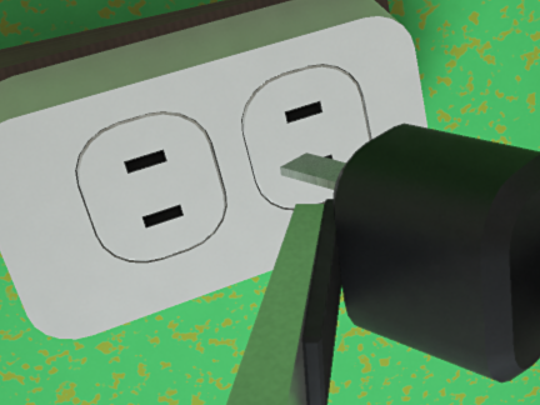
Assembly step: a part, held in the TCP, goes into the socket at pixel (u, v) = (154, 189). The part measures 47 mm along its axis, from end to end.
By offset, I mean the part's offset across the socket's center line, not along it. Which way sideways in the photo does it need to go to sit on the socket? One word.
left
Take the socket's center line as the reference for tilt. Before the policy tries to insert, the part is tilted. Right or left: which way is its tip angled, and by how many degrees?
Left, 33 degrees
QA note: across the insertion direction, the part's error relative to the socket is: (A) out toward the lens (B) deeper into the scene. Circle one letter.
A
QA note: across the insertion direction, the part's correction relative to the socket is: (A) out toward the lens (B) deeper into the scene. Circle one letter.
B
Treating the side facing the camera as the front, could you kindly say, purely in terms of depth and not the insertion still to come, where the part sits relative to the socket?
In front of it
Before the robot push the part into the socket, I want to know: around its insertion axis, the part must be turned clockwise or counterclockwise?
Counterclockwise
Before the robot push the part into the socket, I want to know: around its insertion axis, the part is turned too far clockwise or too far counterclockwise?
Too far clockwise
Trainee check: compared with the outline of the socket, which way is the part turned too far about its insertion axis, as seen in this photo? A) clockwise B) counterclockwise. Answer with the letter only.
A
